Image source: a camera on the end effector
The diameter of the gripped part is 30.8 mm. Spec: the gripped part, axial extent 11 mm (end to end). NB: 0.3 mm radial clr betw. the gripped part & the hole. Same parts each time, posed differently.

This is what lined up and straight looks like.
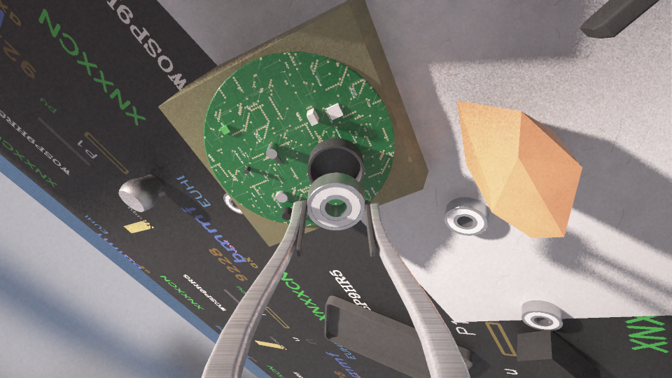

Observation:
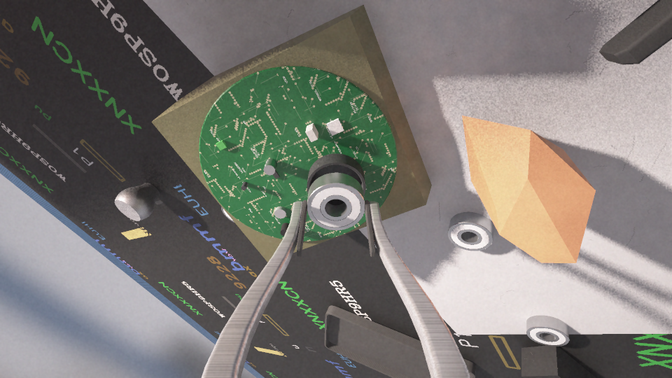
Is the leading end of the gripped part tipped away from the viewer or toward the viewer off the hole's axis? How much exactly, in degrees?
0 degrees
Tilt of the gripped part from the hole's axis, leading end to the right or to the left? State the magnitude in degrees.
0 degrees
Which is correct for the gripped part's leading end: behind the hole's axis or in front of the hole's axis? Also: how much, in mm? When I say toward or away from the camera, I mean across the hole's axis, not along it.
in front, 5 mm
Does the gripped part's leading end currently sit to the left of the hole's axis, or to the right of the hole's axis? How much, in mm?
0 mm
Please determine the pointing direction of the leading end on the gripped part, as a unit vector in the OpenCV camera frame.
[0.00, -0.55, 0.84]

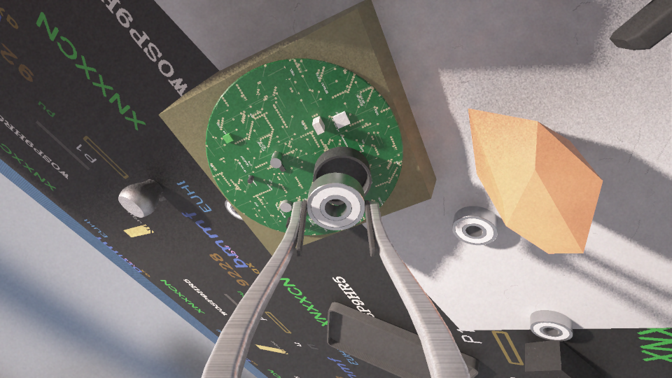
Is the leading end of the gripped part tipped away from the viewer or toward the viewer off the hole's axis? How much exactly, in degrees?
0 degrees
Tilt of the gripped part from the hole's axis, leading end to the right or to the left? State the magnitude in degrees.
right, 2 degrees
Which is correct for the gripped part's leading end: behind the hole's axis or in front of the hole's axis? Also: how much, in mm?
in front, 2 mm
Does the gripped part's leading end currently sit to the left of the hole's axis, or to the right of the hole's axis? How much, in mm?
left, 4 mm
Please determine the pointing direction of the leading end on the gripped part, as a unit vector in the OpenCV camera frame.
[0.03, -0.55, 0.84]

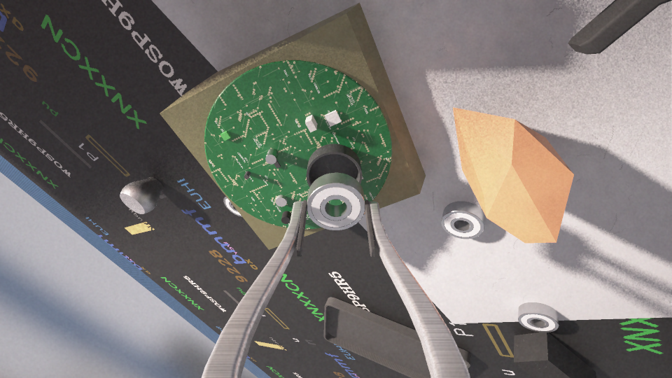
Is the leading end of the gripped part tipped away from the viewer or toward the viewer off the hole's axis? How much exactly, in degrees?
0 degrees
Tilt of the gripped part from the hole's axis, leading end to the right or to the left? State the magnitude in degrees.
0 degrees
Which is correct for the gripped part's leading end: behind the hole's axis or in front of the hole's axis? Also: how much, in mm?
in front, 5 mm
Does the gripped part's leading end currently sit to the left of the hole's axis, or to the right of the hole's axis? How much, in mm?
right, 1 mm
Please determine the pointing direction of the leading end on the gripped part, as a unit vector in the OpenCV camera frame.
[0.00, -0.55, 0.84]

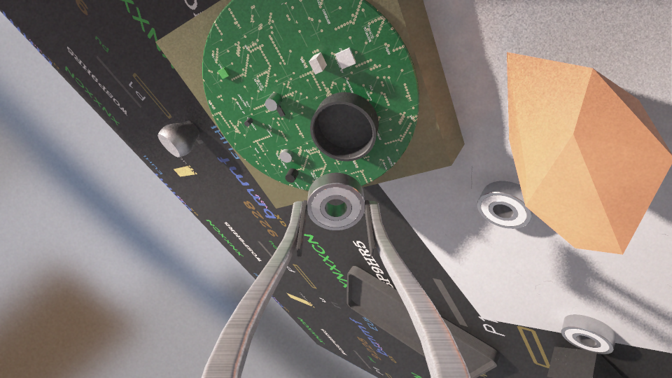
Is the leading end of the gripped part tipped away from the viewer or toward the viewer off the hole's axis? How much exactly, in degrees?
away, 9 degrees
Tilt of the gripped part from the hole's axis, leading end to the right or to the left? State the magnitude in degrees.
left, 10 degrees
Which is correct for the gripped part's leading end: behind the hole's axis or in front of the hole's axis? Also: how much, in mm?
behind, 30 mm
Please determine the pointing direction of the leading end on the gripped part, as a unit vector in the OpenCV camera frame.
[0.00, -0.55, 0.84]

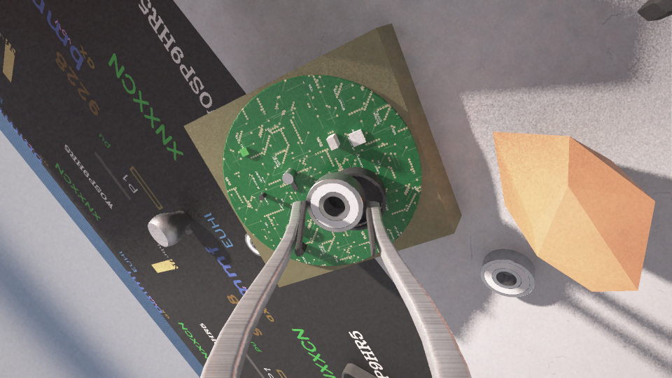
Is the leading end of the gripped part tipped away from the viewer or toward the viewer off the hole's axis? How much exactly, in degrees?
toward, 2 degrees
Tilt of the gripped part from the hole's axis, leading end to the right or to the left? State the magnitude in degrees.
right, 5 degrees
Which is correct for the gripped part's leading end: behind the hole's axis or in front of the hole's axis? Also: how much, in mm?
in front, 2 mm
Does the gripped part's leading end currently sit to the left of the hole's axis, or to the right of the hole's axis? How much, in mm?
left, 9 mm
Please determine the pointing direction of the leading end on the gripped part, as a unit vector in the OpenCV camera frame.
[0.22, -0.37, 0.90]
